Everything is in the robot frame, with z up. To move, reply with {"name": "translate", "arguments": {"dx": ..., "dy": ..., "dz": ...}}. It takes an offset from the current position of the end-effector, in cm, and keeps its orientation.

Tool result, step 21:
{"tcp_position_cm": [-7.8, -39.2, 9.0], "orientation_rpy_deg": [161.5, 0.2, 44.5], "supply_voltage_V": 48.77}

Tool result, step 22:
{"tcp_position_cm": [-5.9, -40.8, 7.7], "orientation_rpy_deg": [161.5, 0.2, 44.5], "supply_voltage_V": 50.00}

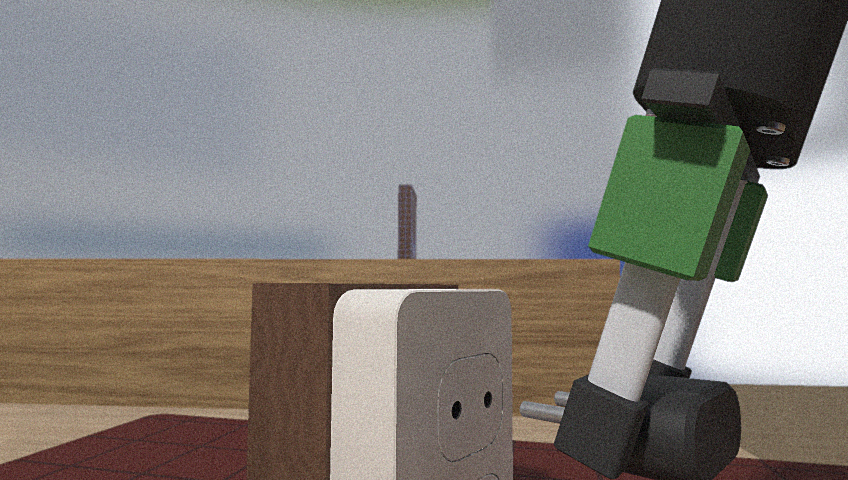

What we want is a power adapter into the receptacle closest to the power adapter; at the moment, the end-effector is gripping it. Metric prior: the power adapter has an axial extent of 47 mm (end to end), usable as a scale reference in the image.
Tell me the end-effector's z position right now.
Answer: 7.7
